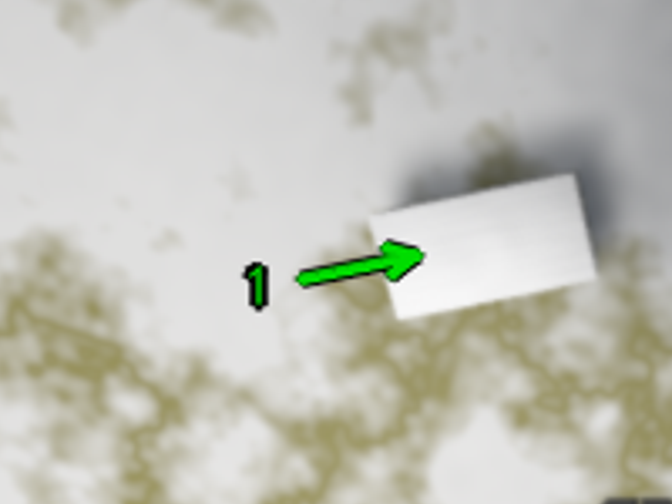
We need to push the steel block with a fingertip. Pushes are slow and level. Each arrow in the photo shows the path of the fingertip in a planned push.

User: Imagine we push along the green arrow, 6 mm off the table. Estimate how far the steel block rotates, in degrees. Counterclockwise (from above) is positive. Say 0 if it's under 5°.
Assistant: 0
